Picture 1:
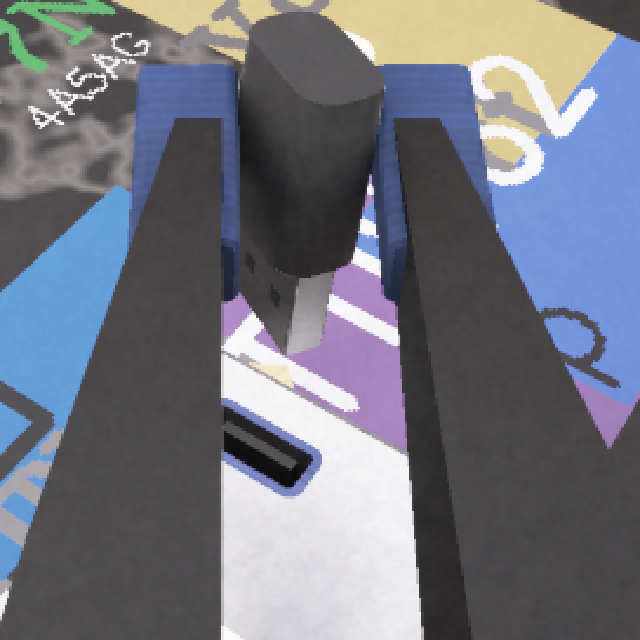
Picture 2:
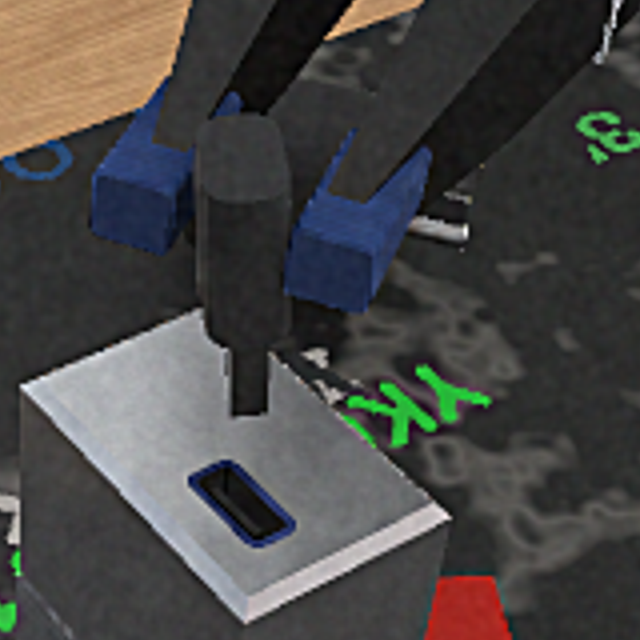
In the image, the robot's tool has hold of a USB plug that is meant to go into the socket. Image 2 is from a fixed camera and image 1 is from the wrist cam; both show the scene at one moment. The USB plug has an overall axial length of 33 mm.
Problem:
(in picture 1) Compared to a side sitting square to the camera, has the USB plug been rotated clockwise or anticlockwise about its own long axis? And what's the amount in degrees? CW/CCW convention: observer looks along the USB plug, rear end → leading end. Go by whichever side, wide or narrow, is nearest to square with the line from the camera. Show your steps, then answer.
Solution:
Across its leading end, its midline runs from [256, 318] to [293, 306]
Square to the camera, that would run from [254, 308] to [296, 316]
So it's rolled about 35° anticlockwise
=> 35° anticlockwise
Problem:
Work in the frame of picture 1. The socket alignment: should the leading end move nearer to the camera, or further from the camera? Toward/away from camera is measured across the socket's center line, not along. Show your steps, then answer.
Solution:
Picture 1: leading end at [275, 312], socket at [254, 446]
Picture 2: leading end at [242, 380], socket at [241, 503]
Let g be the gap along the axis, d the offset away from picture 1's camera, and s the offset to the right in picture 1
s ≈ 0.9 mm
In picture 1 it looks 13.7 mm out along the axis: 0.57 g + 0.82 d = 13.7
In picture 2 it looks 14.3 mm out along the axis: 0.7 g - 0.67 d + 0.24 s = 14.3
Solving: g = 21.7 mm, d = 1.6 mm
=> Nearer
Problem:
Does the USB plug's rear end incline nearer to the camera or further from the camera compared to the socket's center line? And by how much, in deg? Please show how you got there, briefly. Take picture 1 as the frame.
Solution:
If it were straight, the USB plug would be seen about 40° from end-on
It's seen about 45° from end-on
Its rear end leans 45 - 40 = 5° further from the camera, so its leading end points nearer to the camera
=> 5° further
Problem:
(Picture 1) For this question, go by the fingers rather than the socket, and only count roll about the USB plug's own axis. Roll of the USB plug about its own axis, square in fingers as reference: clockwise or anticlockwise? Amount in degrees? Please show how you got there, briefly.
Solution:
Across its leading end, its midline runs from [256, 318] to [293, 306]
Square in the fingers, that would run from [253, 311] to [296, 314]
So it's rolled about 27° anticlockwise
=> 27° anticlockwise
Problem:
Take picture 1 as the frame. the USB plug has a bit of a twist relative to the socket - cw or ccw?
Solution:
cw
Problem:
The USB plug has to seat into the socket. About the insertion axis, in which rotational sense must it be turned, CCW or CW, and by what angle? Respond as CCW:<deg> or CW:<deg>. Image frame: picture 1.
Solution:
CCW:30
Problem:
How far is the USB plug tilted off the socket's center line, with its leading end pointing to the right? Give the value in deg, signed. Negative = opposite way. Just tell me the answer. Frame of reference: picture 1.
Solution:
-3
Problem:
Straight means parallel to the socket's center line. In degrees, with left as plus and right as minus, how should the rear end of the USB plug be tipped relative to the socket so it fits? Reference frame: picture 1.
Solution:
+3°
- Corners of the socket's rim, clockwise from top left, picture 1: [221, 403], [315, 457], [290, 491], [195, 434]
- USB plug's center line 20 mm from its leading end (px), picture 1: [298, 166]
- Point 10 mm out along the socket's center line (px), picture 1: [259, 392]
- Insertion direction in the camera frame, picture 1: [-0.03, 0.76, 0.65]
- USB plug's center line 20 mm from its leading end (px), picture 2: [242, 252]
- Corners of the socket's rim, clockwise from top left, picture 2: [194, 480], [228, 464], [289, 526], [255, 542]
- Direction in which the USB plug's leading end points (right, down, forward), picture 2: [0.08, 0.66, 0.74]
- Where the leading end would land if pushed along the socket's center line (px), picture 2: [229, 508]
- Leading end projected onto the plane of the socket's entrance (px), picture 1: [263, 435]
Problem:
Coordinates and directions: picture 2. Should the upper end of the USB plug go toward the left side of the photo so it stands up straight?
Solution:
No
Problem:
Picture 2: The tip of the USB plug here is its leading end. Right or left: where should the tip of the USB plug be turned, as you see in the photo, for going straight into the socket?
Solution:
left
